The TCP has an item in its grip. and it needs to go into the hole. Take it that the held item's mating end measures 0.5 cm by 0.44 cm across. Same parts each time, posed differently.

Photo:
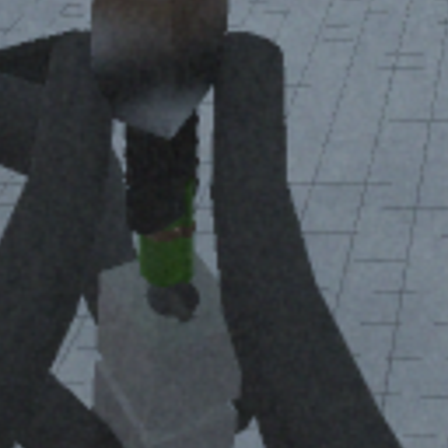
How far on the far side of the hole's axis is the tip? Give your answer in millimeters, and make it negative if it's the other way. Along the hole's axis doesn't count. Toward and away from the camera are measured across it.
2

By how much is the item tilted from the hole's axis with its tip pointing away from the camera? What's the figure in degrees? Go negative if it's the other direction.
0.3

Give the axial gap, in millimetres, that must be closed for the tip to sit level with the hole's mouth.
2 mm

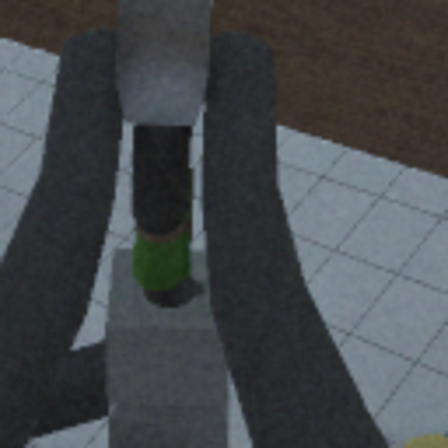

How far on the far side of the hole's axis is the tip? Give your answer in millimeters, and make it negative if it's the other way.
1

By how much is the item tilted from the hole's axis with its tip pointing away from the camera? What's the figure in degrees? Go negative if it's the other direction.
-3.8

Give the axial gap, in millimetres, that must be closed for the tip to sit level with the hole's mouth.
0 mm

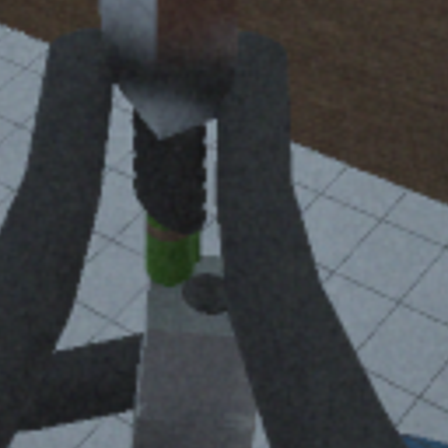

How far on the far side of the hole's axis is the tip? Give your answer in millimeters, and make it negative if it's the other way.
2

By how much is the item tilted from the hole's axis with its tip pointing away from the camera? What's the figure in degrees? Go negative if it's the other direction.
-0.3

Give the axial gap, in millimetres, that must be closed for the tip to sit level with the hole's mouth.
0 mm

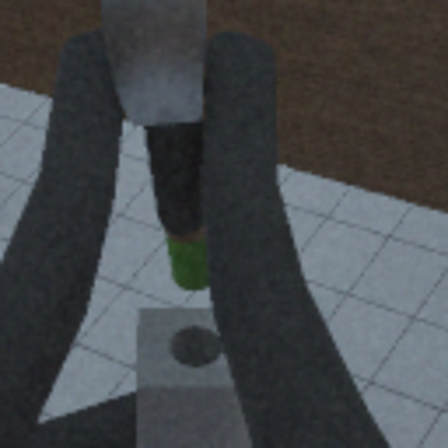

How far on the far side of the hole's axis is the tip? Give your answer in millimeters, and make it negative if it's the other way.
0

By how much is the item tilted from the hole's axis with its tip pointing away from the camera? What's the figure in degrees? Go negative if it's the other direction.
-4.4

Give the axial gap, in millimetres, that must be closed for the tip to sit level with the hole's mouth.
8 mm

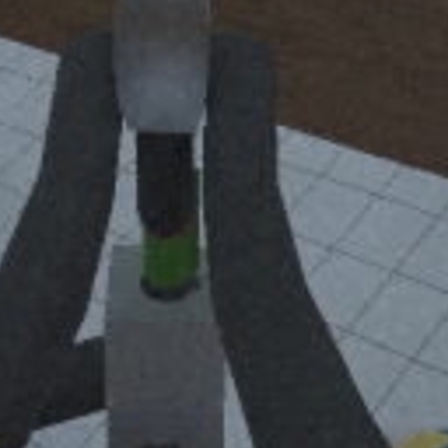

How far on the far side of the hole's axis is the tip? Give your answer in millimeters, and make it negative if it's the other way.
0

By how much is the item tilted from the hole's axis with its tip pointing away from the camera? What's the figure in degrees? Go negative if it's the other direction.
0.0

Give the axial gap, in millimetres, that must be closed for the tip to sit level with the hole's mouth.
2 mm
